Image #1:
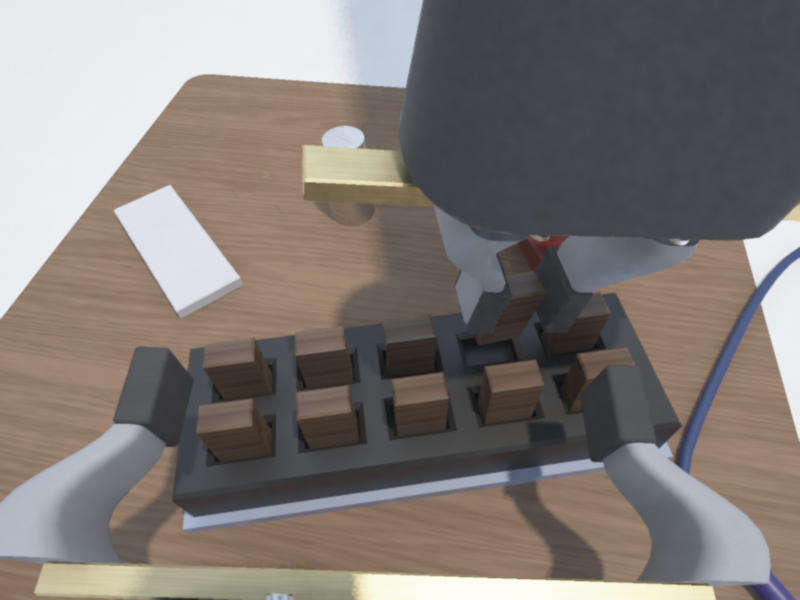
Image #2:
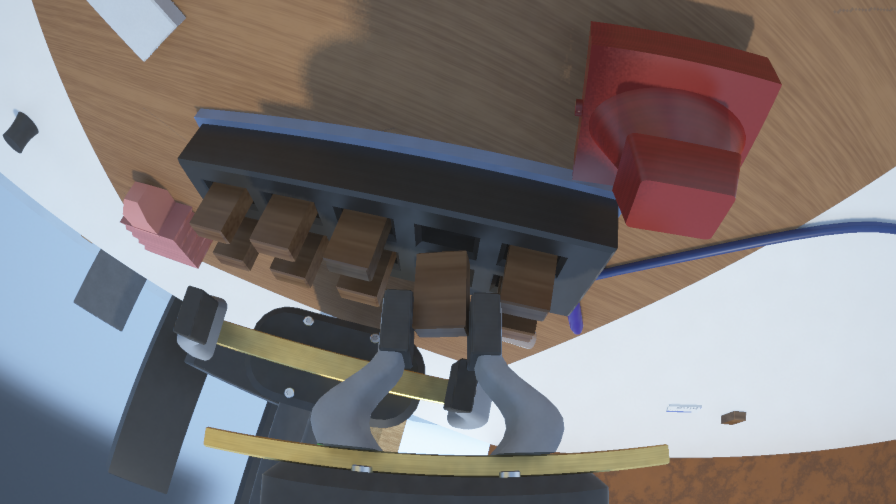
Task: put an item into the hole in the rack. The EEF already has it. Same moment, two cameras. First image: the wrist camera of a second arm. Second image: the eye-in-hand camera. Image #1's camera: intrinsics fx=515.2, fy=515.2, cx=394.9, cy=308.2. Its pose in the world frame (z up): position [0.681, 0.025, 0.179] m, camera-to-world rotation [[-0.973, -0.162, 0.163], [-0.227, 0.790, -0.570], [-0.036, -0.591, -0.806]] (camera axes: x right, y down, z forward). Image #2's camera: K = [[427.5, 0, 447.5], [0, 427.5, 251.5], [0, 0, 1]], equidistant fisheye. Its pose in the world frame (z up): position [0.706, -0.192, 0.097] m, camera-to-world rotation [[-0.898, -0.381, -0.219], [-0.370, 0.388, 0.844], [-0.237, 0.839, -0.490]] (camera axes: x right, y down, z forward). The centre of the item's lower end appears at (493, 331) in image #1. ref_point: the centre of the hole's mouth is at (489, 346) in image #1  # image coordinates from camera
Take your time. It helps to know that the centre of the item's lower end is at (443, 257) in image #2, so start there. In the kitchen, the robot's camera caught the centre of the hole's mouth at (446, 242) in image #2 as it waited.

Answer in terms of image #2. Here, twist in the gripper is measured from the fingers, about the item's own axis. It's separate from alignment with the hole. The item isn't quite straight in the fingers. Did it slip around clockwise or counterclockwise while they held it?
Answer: It slipped around counterclockwise, 11 degrees.

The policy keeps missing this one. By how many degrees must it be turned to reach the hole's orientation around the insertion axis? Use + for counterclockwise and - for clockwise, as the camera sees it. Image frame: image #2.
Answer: -11°

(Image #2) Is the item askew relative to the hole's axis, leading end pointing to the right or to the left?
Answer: left

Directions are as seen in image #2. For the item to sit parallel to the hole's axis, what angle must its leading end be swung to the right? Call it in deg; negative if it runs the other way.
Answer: 12

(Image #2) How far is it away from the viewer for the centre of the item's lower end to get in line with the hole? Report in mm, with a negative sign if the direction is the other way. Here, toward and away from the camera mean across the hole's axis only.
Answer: 1.7

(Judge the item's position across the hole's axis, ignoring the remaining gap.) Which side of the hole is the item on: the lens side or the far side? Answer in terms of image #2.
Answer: the lens side
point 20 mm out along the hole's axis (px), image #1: (497, 312)
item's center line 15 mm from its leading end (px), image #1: (508, 304)
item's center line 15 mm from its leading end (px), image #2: (442, 300)
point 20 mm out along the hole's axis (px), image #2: (430, 296)
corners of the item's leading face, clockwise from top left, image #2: (419, 253), (464, 250), (467, 262), (424, 264)
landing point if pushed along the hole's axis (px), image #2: (448, 240)
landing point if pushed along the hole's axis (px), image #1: (491, 342)
